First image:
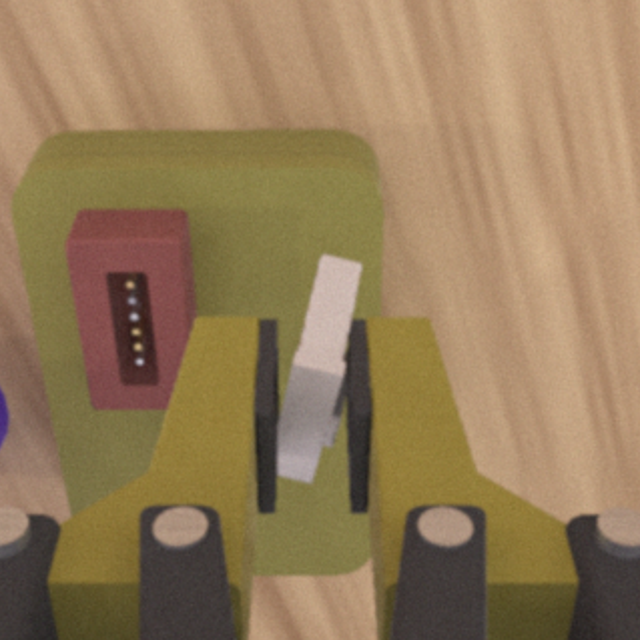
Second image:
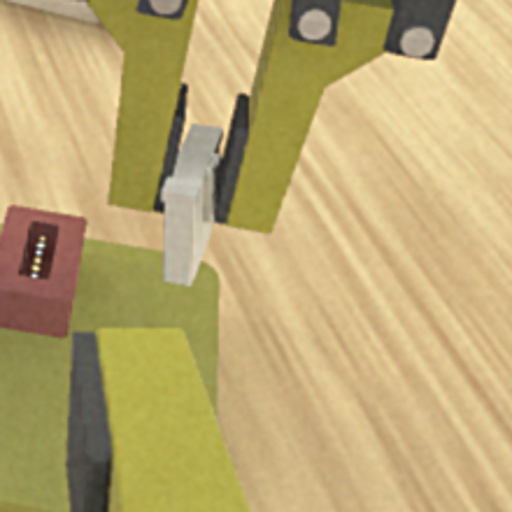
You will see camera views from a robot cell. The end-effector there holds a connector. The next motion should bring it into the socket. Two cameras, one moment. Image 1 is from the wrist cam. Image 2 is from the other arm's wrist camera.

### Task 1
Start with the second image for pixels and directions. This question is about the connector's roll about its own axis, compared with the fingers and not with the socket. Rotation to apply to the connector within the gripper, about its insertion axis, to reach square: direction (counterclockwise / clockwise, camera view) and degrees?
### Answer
counterclockwise, 10°

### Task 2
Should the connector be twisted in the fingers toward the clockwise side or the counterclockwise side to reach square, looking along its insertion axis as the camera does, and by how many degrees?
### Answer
the counterclockwise side, 10 degrees

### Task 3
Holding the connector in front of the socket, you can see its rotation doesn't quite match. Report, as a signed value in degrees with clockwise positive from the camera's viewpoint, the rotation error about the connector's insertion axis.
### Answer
+11 degrees

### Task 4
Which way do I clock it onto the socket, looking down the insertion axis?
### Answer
Counterclockwise

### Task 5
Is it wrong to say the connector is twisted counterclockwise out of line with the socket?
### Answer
Yes

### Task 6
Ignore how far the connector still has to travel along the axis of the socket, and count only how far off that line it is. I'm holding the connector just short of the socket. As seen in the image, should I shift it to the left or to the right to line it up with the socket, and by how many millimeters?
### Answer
To the left, 25.4 mm

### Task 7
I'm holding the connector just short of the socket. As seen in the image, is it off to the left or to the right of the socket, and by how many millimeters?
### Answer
To the right, 25.4 mm

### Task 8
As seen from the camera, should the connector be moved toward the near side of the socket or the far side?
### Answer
near

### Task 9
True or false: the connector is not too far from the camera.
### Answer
False

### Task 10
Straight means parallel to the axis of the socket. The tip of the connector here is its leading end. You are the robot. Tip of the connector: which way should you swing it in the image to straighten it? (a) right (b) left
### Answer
b

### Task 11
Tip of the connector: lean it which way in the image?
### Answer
Left

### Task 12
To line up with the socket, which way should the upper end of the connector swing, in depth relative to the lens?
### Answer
Away from the lens
